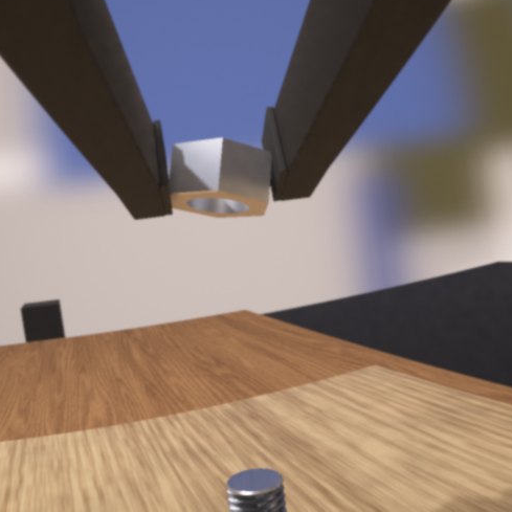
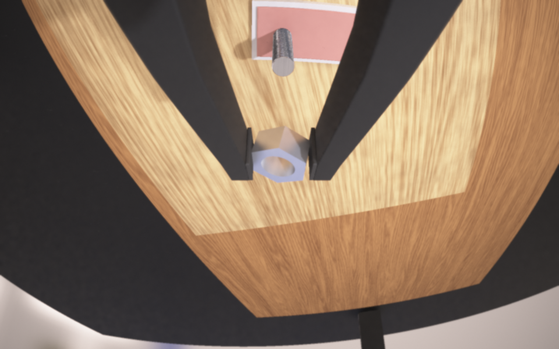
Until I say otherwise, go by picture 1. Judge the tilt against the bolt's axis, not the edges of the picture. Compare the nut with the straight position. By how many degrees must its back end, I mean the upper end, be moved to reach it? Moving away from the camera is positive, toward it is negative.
-12°
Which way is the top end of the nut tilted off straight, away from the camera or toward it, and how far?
Away from the camera, 12 degrees
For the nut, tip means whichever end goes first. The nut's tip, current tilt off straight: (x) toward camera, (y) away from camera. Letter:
x
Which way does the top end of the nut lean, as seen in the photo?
Right
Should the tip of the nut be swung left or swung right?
It should be swung right.
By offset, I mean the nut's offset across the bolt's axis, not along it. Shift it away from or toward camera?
Toward
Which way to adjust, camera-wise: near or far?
Near.
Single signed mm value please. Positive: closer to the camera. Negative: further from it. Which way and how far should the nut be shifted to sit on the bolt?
5.6
